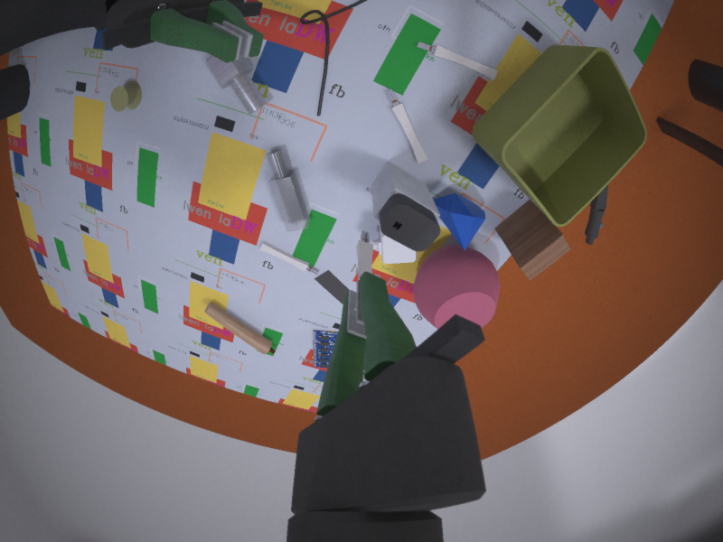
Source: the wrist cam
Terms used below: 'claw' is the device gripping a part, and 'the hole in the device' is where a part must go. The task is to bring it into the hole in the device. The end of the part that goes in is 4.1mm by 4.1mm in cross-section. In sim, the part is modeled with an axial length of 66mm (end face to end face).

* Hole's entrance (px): (397, 225)
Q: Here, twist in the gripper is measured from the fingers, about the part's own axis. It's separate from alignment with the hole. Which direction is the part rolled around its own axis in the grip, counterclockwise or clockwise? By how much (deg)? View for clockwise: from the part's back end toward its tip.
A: Hard to tell from this view: probably between 12° clockwise and 31° counterclockwise. I'd look again from closer, or from another side.
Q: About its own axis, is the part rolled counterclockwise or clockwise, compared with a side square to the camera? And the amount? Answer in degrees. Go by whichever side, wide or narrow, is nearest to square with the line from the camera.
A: Can't tell exactly from this view: probably between 39° clockwise and 4° counterclockwise. I'd look again from closer, or from another side.
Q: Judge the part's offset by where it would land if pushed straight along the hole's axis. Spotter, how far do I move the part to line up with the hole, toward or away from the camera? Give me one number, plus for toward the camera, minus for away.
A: +1.7 mm
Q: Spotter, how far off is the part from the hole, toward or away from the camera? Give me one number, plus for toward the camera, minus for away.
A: -1.7 mm
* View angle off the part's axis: 32°
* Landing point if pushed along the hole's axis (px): (364, 231)
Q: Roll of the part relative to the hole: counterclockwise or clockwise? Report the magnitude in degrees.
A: Unclear from this view: probably between 23° clockwise and 20° counterclockwise. I'd look again from closer, or from another side.
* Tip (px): (364, 233)
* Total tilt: 0°
